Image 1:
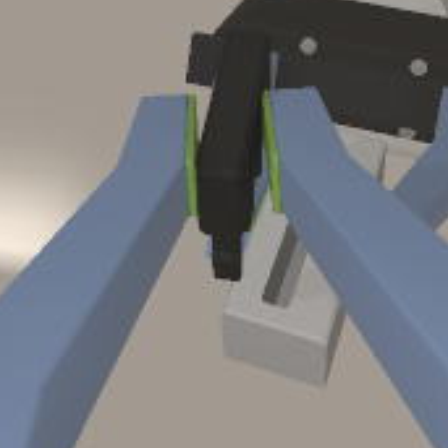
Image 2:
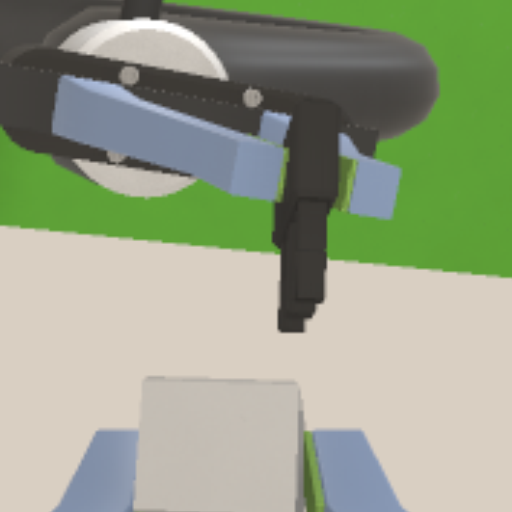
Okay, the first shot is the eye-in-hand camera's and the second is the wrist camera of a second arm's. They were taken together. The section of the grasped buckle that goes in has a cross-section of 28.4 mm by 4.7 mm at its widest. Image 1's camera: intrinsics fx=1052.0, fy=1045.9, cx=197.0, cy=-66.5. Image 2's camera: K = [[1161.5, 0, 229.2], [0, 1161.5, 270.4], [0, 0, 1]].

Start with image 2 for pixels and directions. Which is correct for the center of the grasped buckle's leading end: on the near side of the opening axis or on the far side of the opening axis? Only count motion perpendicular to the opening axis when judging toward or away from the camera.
Far side
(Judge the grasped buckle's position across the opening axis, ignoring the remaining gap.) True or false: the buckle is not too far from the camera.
False
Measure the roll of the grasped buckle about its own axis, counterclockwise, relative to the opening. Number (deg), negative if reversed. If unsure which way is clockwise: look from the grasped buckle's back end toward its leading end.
9.2
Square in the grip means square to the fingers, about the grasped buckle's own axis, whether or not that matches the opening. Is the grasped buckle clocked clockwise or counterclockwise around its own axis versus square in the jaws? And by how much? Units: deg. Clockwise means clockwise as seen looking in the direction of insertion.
12.4° clockwise
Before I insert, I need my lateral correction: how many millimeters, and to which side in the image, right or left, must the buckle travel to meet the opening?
8 mm, left
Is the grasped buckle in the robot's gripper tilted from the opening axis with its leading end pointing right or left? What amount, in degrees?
0.1° left
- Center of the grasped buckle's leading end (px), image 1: (239, 219)
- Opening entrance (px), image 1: (296, 242)
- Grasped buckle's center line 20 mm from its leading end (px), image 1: (236, 147)
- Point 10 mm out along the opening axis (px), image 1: (296, 212)
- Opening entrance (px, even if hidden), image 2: (245, 418)
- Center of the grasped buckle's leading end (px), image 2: (299, 316)
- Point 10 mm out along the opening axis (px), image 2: (248, 356)
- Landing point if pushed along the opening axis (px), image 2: (296, 432)
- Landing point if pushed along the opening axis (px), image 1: (241, 279)
